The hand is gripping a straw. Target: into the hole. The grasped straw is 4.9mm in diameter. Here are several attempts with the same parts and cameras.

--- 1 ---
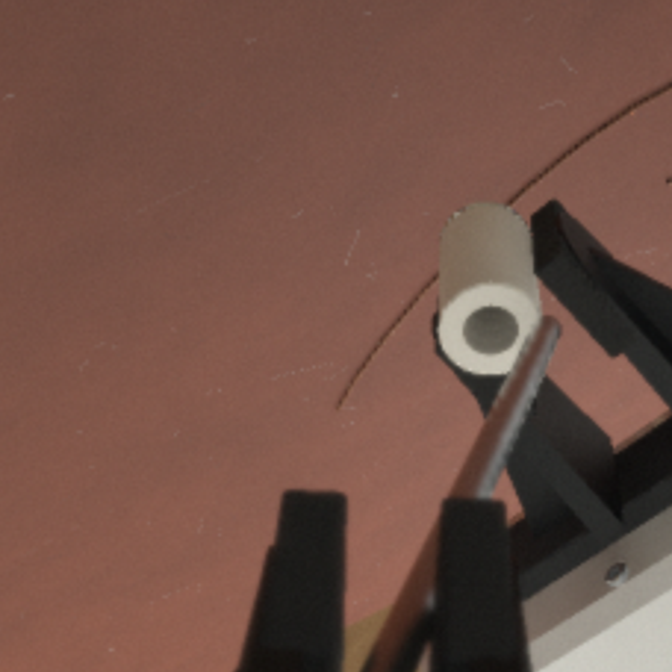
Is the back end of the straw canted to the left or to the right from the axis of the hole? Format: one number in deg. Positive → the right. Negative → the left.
-11
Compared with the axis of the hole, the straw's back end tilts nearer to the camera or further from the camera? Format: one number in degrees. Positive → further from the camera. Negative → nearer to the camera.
-11
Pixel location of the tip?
(547, 329)
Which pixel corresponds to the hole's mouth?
(490, 330)
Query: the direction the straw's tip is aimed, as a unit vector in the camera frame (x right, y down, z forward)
[0.24, -0.42, 0.87]

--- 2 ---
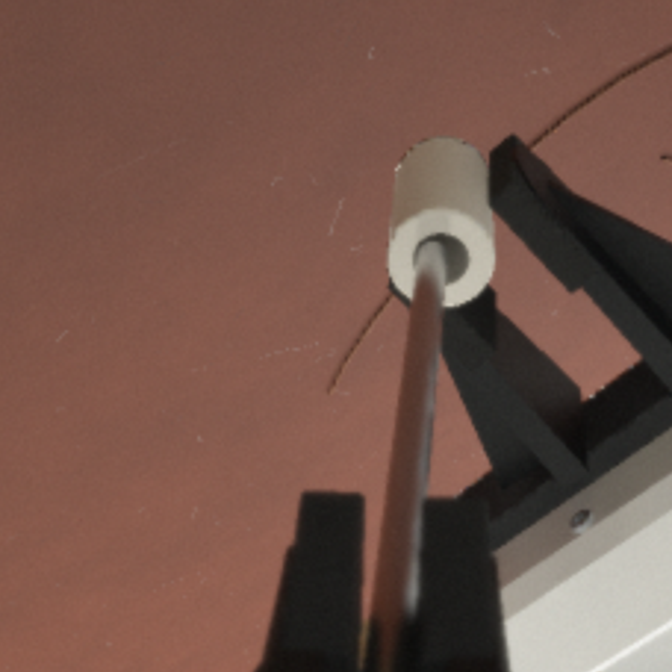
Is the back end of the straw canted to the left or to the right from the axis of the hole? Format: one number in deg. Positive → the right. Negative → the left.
-2
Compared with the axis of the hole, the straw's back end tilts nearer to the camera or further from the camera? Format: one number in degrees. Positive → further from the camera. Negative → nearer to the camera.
-2
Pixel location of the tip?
(432, 255)
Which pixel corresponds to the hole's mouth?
(440, 259)
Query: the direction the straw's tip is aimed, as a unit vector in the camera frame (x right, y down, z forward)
[0.06, -0.55, 0.84]

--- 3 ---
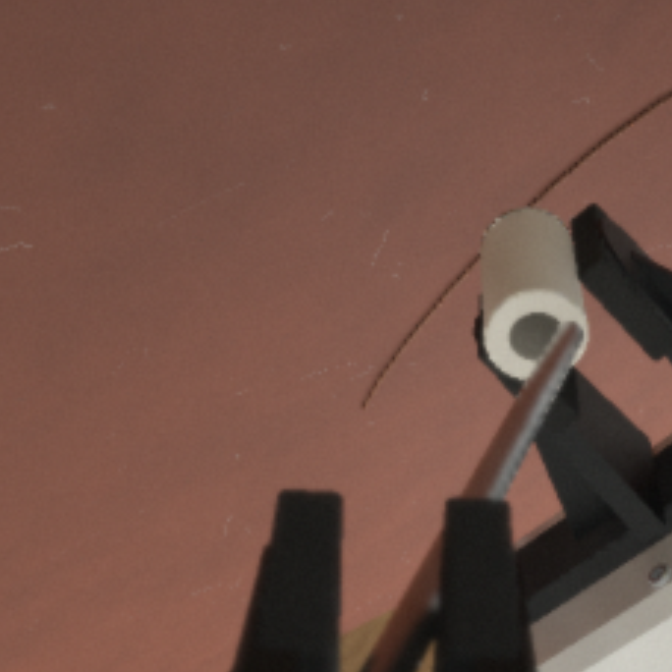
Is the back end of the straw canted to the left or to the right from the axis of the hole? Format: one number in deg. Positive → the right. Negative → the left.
-13
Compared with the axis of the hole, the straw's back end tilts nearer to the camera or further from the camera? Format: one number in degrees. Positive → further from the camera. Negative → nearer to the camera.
-13
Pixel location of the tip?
(569, 335)
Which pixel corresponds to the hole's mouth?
(536, 336)
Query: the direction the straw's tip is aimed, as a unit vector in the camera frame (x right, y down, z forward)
[0.28, -0.41, 0.87]

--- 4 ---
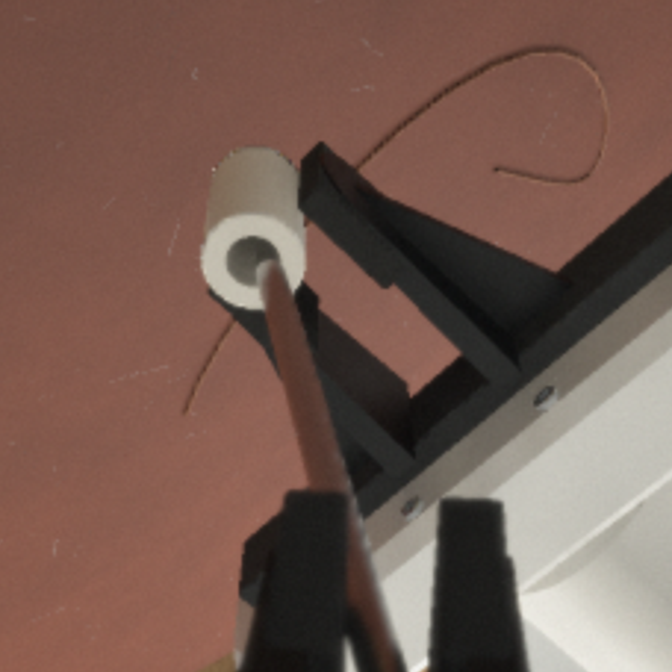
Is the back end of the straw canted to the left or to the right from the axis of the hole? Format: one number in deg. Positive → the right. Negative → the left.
6
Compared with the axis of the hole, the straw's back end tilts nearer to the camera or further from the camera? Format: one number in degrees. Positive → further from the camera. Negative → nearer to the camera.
-3
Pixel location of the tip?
(270, 274)
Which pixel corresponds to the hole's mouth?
(253, 262)
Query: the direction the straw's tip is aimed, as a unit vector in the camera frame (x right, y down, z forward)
[-0.19, -0.51, 0.84]
